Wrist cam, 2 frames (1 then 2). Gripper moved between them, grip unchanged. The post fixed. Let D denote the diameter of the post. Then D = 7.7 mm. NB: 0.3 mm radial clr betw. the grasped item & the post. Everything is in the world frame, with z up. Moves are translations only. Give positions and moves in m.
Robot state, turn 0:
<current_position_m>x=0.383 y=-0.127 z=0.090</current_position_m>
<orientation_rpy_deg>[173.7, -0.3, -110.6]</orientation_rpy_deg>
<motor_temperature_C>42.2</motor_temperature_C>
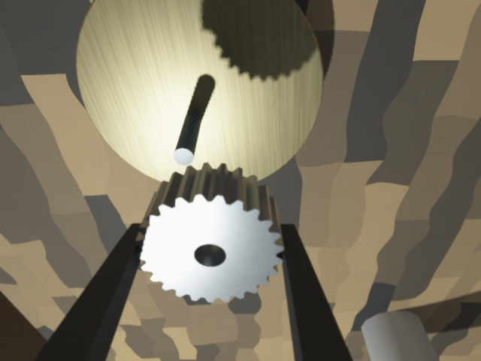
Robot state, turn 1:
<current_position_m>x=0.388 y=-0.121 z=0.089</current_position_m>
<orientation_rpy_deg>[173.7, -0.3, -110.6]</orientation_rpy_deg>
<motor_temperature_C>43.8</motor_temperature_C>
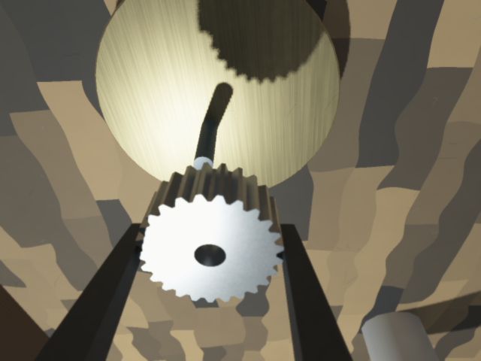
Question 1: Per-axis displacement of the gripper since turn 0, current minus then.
x=0.005 y=0.006 z=-0.001

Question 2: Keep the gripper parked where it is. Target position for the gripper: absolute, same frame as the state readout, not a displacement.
x=0.388 y=-0.121 z=0.089

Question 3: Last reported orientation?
[173.7, -0.3, -110.6]
